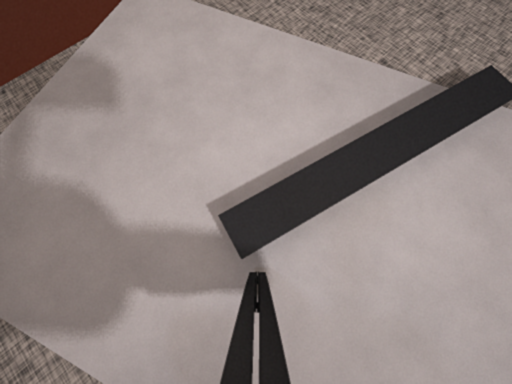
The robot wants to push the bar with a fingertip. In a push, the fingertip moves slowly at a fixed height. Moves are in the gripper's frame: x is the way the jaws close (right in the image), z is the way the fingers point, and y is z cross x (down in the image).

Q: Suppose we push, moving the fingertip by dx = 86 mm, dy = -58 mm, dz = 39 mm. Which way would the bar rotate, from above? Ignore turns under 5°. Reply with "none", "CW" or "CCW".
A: none
